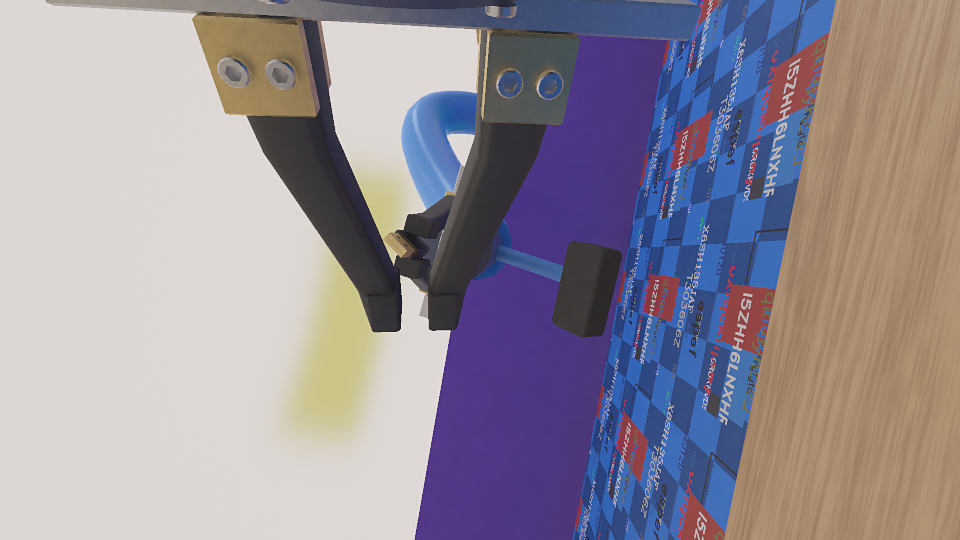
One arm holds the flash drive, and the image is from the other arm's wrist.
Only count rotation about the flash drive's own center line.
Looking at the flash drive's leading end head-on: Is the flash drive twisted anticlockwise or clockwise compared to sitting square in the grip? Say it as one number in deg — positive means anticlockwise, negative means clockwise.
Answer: -28.5
